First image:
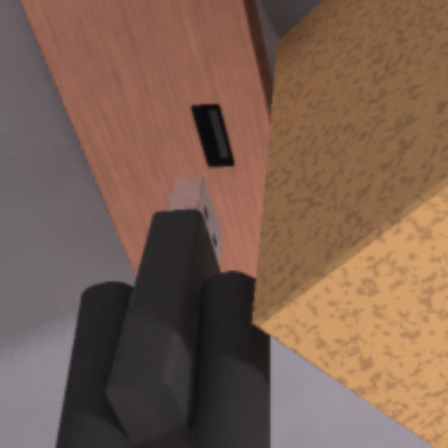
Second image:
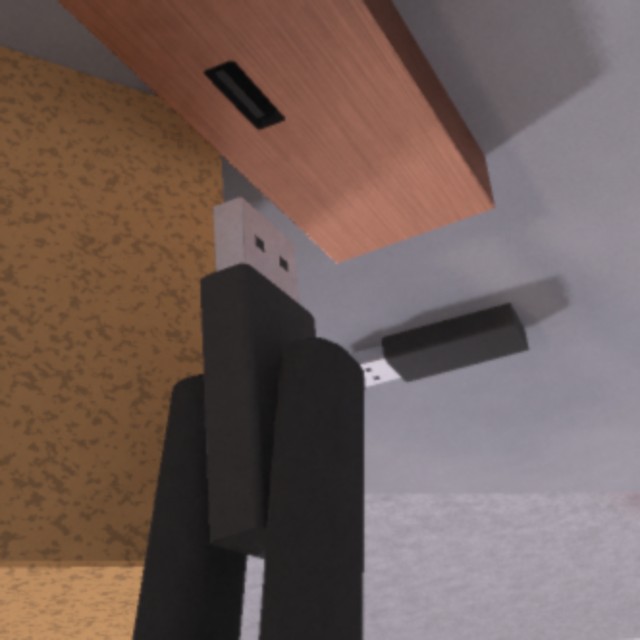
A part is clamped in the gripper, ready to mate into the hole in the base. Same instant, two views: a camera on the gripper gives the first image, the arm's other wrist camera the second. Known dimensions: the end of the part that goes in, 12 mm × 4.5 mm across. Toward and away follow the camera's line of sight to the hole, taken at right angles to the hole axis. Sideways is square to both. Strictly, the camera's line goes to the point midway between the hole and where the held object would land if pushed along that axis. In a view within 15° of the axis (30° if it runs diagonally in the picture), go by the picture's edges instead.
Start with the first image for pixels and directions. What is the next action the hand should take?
It's lined up and straight, so push it straight in.
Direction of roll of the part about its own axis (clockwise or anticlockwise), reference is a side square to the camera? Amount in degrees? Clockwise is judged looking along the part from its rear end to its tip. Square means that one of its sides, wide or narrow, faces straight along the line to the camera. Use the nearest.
23° anticlockwise
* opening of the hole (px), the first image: (213, 136)
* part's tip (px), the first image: (199, 208)
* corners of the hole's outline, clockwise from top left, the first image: (189, 105), (219, 103), (236, 166), (208, 168)
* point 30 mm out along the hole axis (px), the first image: (195, 230)
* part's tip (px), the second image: (255, 225)
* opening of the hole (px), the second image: (246, 96)
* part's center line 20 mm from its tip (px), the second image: (263, 348)
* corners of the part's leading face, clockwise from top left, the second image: (211, 205), (241, 195), (295, 243), (268, 253)
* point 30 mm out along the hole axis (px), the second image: (257, 261)
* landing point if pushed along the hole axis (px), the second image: (246, 96)
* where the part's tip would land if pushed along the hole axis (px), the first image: (213, 136)
